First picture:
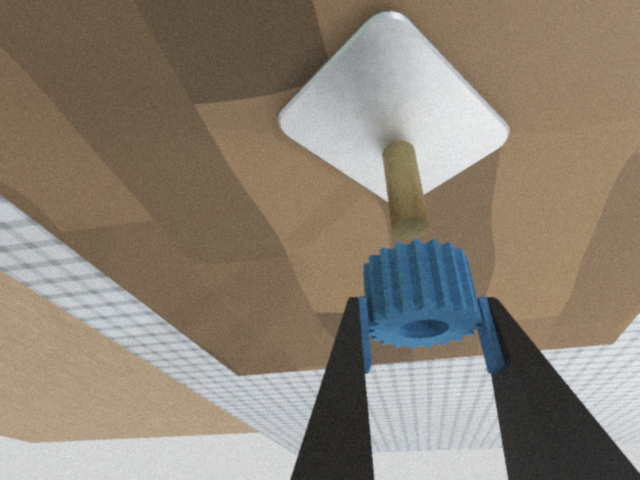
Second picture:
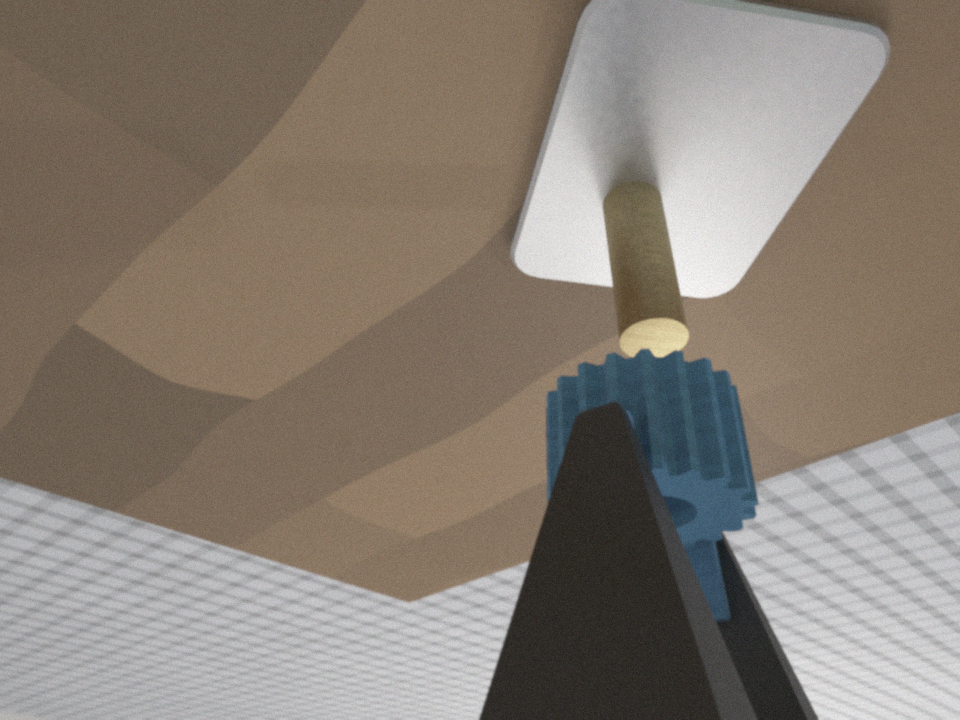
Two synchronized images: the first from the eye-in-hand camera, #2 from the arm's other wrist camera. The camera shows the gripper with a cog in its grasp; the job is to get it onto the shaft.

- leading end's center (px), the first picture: (414, 267)
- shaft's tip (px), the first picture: (410, 228)
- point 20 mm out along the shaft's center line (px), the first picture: (419, 284)
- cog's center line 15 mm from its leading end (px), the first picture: (420, 312)
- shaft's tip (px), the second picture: (653, 339)
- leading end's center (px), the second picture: (639, 402)
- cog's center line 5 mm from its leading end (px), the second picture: (641, 428)
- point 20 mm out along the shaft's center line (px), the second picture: (670, 439)
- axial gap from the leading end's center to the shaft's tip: 12 mm
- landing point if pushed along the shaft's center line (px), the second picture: (631, 347)
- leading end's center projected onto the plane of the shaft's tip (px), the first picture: (409, 236)
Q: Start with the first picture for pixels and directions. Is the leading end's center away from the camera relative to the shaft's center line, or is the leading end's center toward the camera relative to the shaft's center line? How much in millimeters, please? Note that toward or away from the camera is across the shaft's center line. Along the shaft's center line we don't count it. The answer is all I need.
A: 4 mm away
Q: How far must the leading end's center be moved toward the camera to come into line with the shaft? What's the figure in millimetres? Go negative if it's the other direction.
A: 4
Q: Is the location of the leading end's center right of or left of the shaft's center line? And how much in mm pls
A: 1 mm left
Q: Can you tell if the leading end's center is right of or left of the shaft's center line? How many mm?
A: 1 mm left
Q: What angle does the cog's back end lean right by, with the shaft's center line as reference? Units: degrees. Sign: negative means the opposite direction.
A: 0
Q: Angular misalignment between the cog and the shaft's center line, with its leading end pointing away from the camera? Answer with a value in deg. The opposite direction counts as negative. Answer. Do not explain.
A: -2
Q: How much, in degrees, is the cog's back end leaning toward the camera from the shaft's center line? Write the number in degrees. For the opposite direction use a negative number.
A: -2
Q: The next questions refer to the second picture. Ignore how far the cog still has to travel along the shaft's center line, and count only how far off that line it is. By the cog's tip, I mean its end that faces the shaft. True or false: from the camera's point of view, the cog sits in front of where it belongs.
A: False
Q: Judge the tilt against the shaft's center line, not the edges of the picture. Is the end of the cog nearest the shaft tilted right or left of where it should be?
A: right
